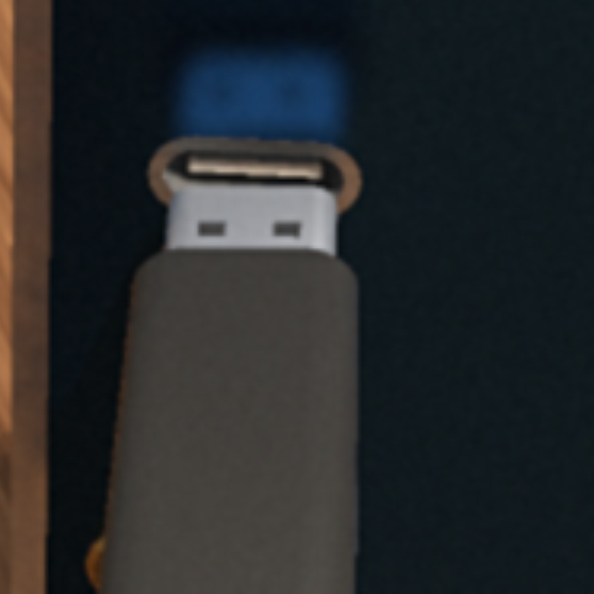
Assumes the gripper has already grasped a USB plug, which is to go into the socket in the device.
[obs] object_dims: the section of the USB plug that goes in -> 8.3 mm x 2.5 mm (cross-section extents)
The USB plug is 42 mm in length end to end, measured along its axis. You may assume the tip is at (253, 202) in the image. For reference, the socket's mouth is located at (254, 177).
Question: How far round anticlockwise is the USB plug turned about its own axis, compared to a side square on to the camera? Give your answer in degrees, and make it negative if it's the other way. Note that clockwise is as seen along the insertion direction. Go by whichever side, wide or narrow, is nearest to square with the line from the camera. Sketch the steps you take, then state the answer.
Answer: Across its tip, its midline runs from (170, 202) to (335, 202)
Square to the camera, that would run from (170, 198) to (335, 207)
So it's rolled about 4° anticlockwise
Answer: 4

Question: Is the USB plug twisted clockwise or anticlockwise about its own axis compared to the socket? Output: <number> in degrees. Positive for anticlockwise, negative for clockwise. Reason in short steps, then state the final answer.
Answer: Across its tip, its midline runs from (170, 202) to (335, 202)
Matched to the socket, that would run from (170, 198) to (335, 207)
So it's rolled about 4° anticlockwise
Answer: 4

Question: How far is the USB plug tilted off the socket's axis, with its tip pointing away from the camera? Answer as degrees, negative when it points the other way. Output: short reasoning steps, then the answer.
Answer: If it were straight, the USB plug would be seen about 40° from end-on
It's seen about 42° from end-on
Its back end leans 42 - 40 = 2° further from the camera, so its tip points nearer to the camera
Answer: -2

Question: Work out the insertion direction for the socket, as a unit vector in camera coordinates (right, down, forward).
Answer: [0.00, -0.47, 0.88]

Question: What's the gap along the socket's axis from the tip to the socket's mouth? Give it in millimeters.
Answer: 2.0 mm

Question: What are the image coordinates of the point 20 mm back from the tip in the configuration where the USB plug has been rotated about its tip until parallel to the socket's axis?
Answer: (234, 502)

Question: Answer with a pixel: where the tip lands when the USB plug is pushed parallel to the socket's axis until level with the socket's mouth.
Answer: (254, 177)
